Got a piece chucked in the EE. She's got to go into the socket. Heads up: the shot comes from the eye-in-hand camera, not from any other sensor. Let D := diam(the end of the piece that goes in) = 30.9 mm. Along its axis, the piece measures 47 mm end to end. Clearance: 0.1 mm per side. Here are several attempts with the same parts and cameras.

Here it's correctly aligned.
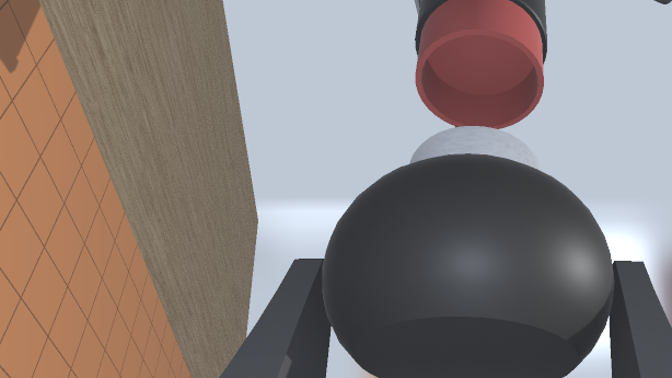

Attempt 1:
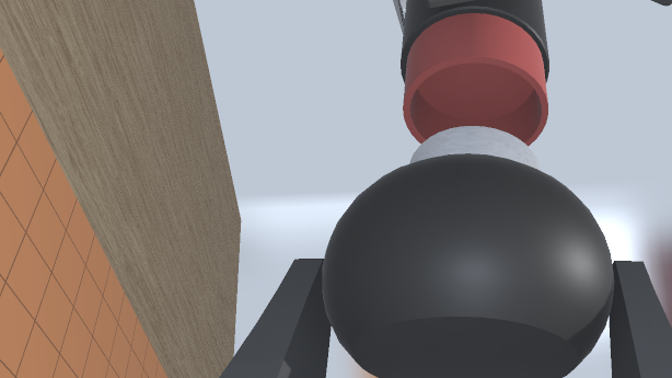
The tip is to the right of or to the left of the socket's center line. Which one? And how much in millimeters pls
left, 0.3 mm
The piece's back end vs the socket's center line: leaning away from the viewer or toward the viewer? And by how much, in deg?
toward, 1°
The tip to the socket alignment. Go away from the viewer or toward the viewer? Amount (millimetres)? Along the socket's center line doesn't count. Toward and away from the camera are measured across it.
toward, 6.6 mm

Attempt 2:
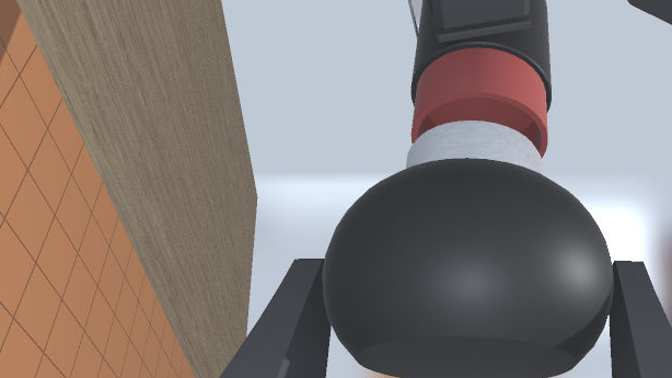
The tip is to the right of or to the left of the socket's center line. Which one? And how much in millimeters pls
left, 1.0 mm
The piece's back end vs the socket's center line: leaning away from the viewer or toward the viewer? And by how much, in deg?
away, 4°
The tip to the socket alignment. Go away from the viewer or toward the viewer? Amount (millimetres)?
away, 6.2 mm

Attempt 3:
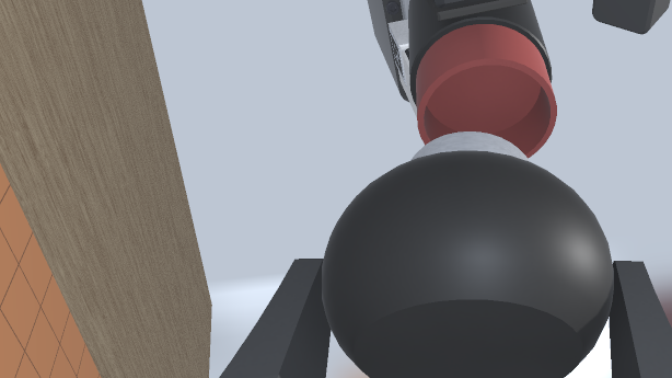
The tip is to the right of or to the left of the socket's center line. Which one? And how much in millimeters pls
left, 6.1 mm
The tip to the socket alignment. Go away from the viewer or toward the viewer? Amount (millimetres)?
toward, 7.0 mm

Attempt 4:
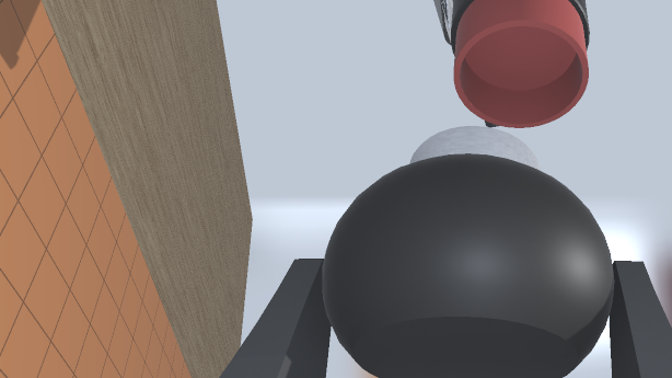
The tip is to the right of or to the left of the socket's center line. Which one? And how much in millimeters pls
left, 11.0 mm
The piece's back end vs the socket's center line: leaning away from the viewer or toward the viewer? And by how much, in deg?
0°
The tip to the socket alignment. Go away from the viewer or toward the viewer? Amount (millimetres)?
toward, 5.5 mm

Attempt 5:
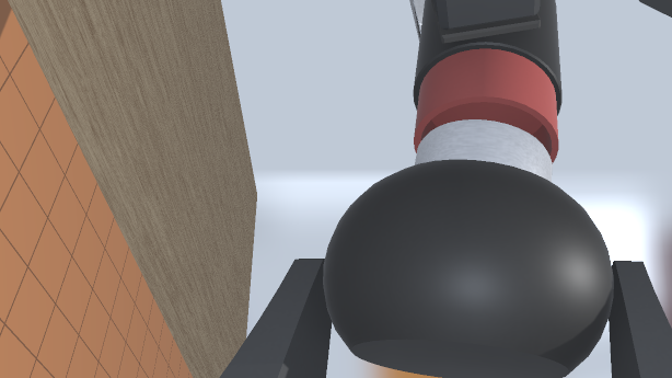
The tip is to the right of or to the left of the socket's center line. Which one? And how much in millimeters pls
left, 0.2 mm
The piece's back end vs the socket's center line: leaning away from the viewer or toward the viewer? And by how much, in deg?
away, 6°
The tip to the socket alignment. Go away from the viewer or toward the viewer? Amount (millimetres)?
away, 2.4 mm
